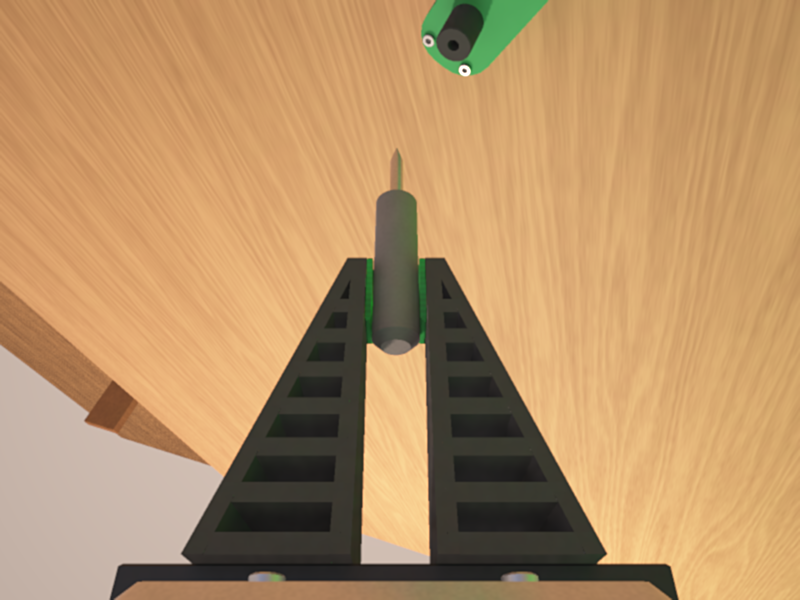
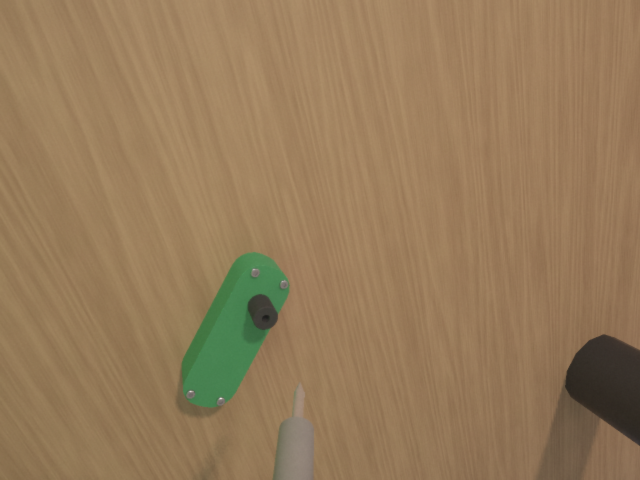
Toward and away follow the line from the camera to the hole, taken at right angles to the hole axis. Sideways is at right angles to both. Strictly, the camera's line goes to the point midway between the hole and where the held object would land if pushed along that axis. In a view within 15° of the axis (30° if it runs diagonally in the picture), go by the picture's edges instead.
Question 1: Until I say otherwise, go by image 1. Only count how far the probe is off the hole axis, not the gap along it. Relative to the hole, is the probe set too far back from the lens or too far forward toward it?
Too far back from the lens, 0.8 mm.

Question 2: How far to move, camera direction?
0.8 mm toward the camera.

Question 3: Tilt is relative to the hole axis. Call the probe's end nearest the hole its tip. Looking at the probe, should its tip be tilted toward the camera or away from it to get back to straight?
toward

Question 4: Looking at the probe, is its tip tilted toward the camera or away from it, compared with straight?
away

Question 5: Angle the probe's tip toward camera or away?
toward

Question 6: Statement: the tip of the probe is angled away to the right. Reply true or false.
false

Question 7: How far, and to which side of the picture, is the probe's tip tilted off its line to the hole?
18° to the left

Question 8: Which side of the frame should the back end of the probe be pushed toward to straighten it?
Left
